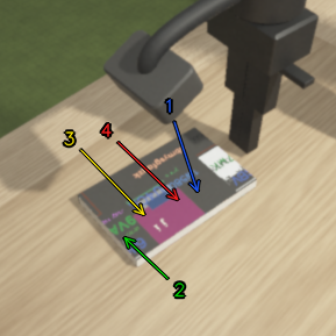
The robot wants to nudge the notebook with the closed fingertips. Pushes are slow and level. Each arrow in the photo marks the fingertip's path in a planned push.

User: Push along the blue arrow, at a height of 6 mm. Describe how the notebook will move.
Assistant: It slides, and turns clockwise by about 40° (seen from above).
